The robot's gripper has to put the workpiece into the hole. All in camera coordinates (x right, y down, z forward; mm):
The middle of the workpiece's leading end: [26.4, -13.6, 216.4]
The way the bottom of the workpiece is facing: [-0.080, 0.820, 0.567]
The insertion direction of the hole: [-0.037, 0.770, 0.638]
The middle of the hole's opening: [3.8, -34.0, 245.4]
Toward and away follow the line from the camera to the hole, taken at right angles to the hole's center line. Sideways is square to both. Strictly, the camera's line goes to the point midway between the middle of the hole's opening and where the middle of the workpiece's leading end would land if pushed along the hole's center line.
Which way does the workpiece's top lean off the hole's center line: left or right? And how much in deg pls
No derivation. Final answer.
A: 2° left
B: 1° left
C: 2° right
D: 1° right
C

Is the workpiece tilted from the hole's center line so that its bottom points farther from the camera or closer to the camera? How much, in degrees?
closer, 5°

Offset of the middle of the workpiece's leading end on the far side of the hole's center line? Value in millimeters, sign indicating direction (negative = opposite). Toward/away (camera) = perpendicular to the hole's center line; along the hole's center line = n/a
-33

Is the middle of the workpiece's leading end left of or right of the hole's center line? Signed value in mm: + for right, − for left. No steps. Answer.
26
